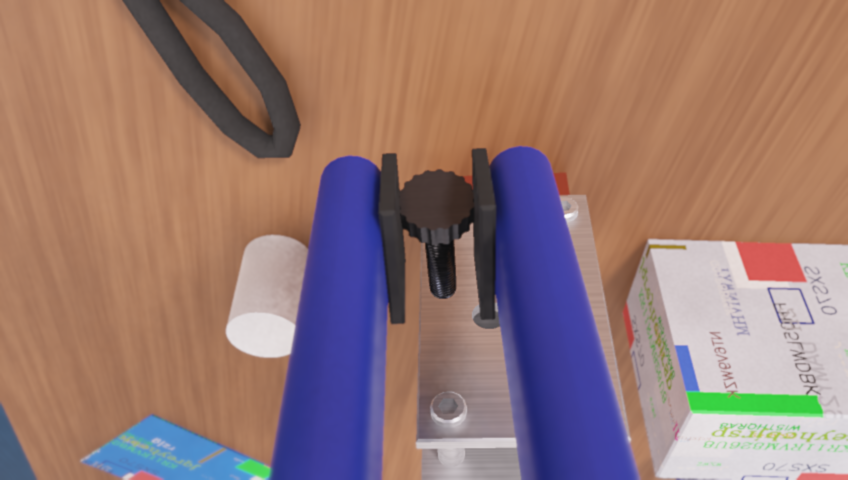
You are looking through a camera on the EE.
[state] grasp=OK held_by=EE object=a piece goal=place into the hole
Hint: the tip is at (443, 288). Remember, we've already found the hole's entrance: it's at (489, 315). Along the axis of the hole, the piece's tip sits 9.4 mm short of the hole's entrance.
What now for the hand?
Swing the piece's back end 7° away from the camera, pivoting on its tip. Move the piece 8.3 mm right and 0.9 mm away from the camera. Then push it straight in.
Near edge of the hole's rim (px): (489, 329)
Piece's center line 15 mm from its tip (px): (439, 239)
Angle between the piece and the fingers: 72°
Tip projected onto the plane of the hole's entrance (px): (445, 320)
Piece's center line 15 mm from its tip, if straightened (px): (439, 230)
